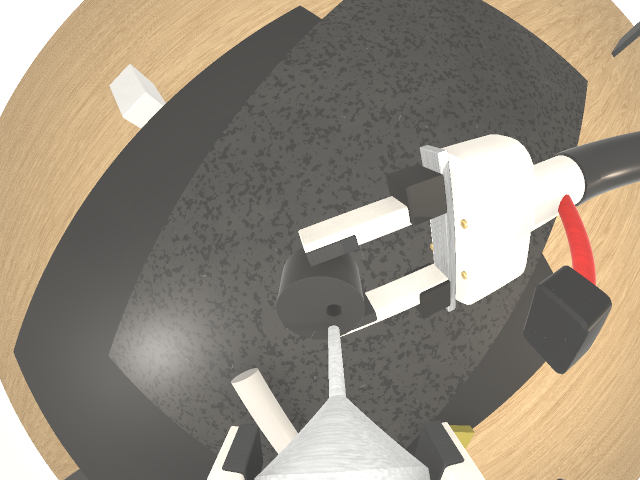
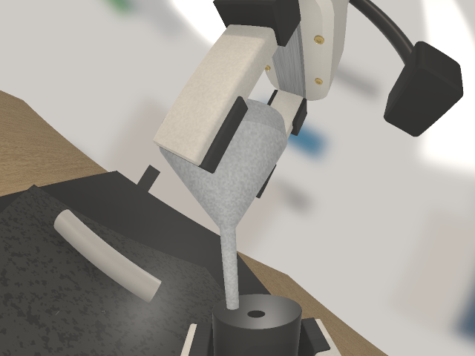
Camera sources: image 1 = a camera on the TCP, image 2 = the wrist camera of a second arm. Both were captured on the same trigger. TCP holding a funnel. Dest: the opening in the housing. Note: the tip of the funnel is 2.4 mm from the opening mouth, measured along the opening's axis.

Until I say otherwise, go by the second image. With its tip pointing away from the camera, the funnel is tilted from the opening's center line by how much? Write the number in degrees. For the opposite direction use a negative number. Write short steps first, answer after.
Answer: If it were straight, the funnel would be seen about 66° from end-on
It's seen about 66° from end-on
Its tail end leans 66 - 66 = 0°
Final answer: 0

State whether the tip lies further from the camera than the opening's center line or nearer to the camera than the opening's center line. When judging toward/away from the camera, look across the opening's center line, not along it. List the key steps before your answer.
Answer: The second image: tip at (233, 307), opening at (256, 313)
The first image: tip at (333, 329), opening at (334, 310)
Let g be the gap along the axis, d the offset away from the second image's camera, and s the offset to the right in the second image
s ≈ -10.7 mm
In the second image it looks 3.1 mm out along the axis: 0.9 g + 0.43 d + 0.03 s = 3.1
In the first image it looks -0.6 mm across the axis (right is positive): -0.98 d - 0.2 s = -0.6
Solving: g = 2.5 mm, d = 2.8 mm
Final answer: further

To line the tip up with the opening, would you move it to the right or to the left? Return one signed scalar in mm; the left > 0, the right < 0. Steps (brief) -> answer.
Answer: Tip at (233, 307), opening at (256, 313)
Gap along the axis ≈ 2.4 mm
Pushed straight in, it lands at (233, 311)
Its miss has a component of 23.2 px to the left
Scale that way ≈ 2.17 px/mm
Offset = 23.2 / 2.17 = 10.7 mm
Final answer: -10.7

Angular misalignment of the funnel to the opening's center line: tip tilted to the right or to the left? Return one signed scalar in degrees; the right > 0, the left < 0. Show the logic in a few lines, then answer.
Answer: Tip at (233, 307)
50 mm back along its center line: (226, 203)
If it were straight, that would be at (232, 203)
The difference has a component of 6.7 px to the left
At about 2.18 px/mm, that's 6.7 / 2.18 = 3.1 mm
Its tail end leans asin(3.1 / 50) = 4° that way, so its tip points to the right
Final answer: 4
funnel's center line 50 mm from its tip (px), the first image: (338, 423)
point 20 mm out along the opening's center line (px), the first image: (335, 342)
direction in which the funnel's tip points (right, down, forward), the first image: [-0.01, -0.55, 0.84]
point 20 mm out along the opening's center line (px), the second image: (256, 274)
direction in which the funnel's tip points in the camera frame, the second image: [0.06, 0.98, -0.21]
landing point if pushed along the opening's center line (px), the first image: (333, 325)

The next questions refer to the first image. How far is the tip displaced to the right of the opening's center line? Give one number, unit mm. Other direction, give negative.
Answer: -0.6
